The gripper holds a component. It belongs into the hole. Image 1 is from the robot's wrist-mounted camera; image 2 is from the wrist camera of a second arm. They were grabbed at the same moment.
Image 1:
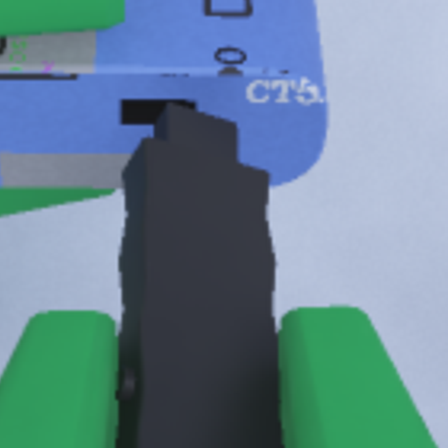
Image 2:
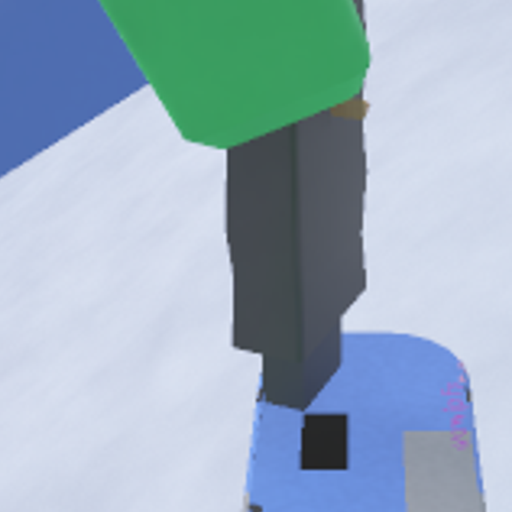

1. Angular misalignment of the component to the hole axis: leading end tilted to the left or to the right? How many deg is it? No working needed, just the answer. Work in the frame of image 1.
0 deg
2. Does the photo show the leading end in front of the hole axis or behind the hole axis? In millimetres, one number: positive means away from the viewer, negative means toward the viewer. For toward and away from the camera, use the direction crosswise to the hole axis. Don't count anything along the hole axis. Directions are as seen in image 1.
-2
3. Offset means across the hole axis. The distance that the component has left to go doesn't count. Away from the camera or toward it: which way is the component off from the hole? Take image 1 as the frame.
toward
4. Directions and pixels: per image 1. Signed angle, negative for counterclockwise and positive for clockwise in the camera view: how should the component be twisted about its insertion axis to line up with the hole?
-23°
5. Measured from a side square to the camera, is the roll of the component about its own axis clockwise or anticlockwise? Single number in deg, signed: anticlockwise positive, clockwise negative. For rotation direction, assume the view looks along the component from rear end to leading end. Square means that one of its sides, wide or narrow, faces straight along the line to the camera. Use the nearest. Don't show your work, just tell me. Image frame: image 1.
-25
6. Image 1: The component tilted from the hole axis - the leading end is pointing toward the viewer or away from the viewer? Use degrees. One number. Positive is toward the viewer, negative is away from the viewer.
0
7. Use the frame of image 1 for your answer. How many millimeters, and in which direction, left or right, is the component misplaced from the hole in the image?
4 mm, right
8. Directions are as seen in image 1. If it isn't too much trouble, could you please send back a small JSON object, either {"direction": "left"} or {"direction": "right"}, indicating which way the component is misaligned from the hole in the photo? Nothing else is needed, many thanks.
{"direction": "right"}
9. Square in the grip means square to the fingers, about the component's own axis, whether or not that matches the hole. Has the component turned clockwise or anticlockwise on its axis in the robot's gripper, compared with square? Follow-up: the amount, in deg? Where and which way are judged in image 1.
Clockwise, 25 deg
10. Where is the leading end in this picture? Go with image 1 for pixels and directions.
[195, 123]
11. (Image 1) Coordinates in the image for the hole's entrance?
[158, 112]
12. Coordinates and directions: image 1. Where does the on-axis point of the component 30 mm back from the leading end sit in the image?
[199, 404]
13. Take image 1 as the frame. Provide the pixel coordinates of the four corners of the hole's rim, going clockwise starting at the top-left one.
[119, 99], [196, 100], [195, 126], [120, 125]
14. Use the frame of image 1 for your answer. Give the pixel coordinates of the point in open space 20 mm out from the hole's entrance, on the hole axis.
[156, 281]
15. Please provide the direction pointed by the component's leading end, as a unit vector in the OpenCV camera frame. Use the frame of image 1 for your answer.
[-0.02, -0.71, 0.70]
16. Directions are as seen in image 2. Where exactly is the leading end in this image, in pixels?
[303, 384]
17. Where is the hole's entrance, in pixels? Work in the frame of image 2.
[324, 441]
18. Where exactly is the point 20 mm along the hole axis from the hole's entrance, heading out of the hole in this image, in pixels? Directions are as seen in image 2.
[320, 206]
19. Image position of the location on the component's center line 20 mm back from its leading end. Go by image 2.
[297, 147]
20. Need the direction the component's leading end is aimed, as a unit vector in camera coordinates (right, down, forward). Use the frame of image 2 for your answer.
[0.00, 0.87, 0.49]
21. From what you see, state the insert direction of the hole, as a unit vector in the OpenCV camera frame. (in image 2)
[0.00, 0.87, 0.49]
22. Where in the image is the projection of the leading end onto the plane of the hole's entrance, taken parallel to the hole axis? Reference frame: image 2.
[304, 415]
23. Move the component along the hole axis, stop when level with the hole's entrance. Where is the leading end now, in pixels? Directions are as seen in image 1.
[195, 100]
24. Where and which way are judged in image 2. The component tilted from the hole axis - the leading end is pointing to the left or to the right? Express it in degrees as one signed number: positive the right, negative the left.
0
